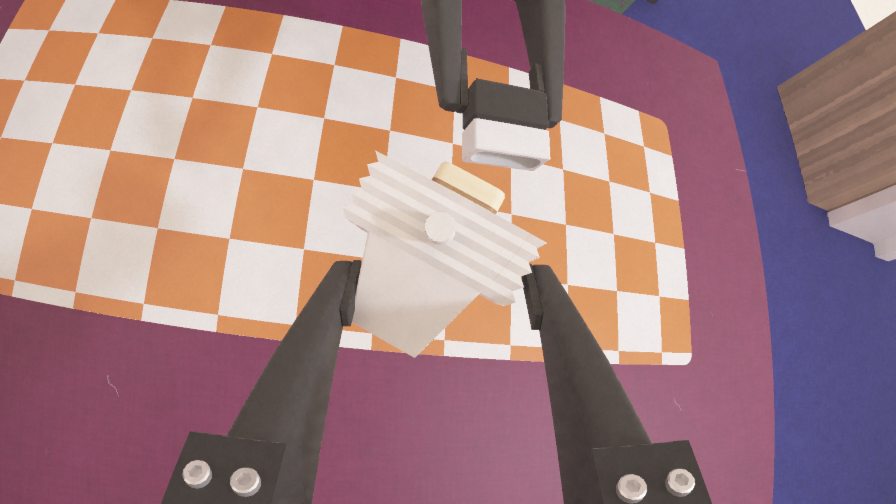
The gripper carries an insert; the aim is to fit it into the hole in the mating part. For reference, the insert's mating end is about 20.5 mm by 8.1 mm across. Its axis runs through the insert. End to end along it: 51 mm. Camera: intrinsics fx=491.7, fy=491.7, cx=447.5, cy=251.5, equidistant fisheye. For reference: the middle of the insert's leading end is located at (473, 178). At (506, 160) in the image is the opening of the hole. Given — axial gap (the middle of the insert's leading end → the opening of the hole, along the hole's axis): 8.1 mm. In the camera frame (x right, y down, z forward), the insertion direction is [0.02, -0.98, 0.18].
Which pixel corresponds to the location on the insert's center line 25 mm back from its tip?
(431, 256)
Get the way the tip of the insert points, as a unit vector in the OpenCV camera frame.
[0.48, -0.87, 0.07]
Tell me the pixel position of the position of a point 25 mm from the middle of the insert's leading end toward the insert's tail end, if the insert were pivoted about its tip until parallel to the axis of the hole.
(473, 266)
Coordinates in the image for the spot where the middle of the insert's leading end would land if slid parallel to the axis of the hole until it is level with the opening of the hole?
(473, 152)
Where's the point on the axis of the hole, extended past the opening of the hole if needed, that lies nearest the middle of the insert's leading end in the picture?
(506, 185)
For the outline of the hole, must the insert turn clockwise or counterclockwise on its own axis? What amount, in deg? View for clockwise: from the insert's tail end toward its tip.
16.1 degrees clockwise
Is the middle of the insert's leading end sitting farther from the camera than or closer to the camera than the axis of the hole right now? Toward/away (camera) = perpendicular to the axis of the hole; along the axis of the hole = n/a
closer
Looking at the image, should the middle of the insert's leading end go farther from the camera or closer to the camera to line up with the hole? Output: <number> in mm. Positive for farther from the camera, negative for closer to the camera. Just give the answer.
6
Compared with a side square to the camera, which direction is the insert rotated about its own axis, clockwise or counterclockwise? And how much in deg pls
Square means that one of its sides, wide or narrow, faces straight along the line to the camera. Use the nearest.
4.4 degrees counterclockwise
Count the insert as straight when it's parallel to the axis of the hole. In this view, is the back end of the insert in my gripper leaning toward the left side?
Yes
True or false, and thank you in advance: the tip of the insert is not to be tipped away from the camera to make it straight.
False
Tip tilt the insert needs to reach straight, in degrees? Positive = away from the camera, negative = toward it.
+3.2°
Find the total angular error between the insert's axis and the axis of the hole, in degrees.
28.4
